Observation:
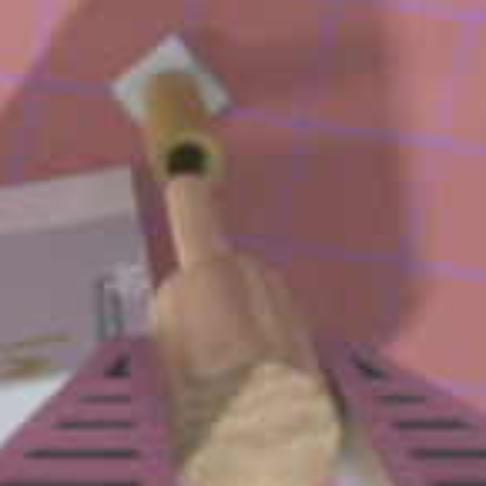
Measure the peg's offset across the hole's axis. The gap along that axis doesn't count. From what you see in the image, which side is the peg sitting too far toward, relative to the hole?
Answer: The left
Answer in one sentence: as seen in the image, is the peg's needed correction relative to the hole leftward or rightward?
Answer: Its needed correction is rightward.
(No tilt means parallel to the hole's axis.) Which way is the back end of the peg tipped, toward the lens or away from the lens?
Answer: Toward the lens
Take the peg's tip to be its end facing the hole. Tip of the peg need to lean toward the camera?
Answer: Yes
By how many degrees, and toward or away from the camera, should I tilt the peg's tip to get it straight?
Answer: 5.8 degrees, toward the camera.
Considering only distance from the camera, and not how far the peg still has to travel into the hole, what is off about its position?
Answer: It is too far from the camera
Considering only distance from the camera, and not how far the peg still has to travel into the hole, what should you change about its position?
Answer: Move it closer to the camera
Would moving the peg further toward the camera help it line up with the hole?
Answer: Yes
